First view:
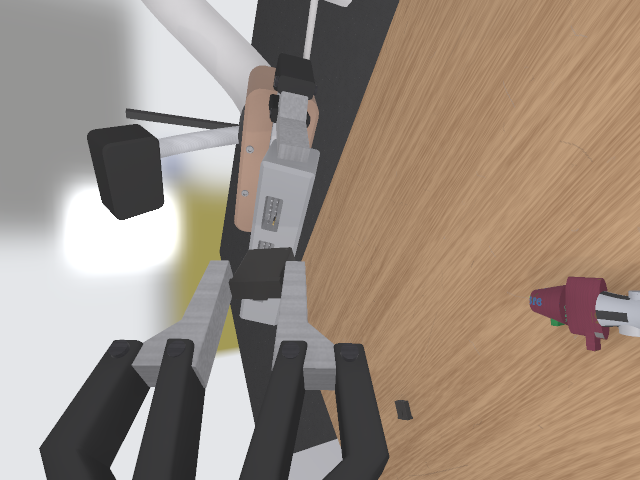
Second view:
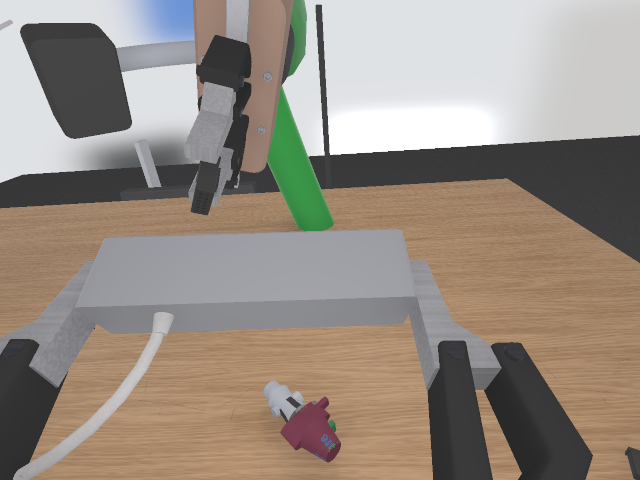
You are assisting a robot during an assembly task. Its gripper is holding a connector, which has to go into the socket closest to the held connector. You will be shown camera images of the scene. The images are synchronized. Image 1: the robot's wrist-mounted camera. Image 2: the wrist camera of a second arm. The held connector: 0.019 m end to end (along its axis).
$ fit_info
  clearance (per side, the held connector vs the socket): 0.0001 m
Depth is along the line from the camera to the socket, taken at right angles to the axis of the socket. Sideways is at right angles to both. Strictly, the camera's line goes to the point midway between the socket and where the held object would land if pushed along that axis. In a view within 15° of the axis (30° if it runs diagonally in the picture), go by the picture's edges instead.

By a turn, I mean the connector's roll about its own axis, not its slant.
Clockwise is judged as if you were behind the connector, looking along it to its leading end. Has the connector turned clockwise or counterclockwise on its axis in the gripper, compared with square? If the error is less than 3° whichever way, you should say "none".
counterclockwise
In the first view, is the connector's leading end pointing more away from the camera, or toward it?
away
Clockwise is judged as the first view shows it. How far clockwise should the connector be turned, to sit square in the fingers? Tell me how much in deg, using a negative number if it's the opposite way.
11
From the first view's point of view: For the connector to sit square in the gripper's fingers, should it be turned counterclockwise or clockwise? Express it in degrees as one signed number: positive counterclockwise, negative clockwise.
-11
